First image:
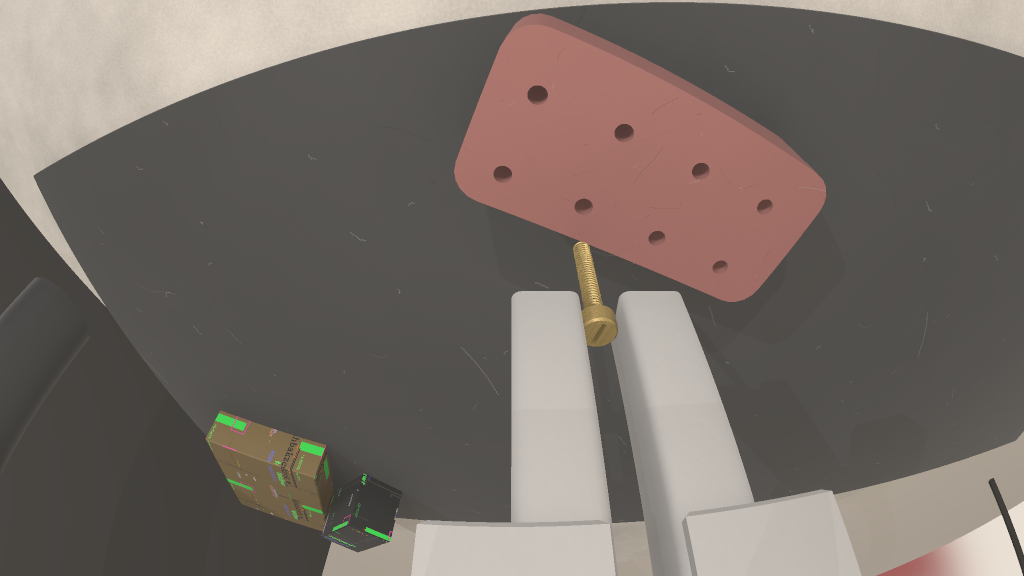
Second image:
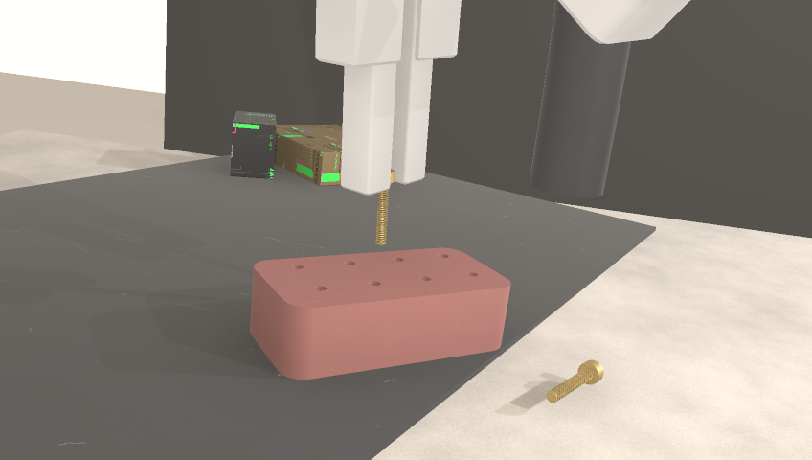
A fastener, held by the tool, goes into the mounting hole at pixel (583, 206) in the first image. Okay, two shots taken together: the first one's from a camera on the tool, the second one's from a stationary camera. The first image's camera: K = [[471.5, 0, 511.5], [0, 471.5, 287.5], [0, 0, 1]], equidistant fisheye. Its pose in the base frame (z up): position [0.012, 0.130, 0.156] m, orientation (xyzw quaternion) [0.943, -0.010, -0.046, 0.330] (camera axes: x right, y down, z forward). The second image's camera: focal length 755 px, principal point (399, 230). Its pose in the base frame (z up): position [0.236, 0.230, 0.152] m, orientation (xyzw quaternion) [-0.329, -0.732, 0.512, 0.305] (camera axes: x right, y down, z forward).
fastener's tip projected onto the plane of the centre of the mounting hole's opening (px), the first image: (580, 239)
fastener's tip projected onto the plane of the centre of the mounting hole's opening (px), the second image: (379, 252)
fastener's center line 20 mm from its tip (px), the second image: (383, 192)
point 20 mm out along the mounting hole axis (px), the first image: (588, 256)
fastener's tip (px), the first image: (581, 248)
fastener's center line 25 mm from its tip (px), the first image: (596, 321)
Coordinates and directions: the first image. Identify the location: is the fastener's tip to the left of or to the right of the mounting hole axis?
left
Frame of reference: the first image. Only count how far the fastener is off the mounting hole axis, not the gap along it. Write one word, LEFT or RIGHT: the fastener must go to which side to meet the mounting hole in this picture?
RIGHT
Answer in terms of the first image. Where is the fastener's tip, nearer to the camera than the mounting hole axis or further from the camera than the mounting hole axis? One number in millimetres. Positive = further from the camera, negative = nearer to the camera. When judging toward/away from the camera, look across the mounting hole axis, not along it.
8.9
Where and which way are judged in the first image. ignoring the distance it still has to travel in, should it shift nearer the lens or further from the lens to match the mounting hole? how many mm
nearer the lens, 8.9 mm
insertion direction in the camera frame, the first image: [0.08, -0.62, 0.78]
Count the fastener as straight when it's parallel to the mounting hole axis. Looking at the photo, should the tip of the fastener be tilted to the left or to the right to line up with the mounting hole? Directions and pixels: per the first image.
To the right.
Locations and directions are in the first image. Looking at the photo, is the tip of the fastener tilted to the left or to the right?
To the left.
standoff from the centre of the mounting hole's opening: 3.7 mm
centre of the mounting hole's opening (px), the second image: (398, 259)
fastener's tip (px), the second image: (380, 243)
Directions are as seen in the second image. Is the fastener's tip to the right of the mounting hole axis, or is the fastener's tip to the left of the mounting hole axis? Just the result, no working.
left
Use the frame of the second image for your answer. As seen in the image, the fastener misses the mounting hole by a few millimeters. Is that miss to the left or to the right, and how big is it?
To the left, 7.1 mm
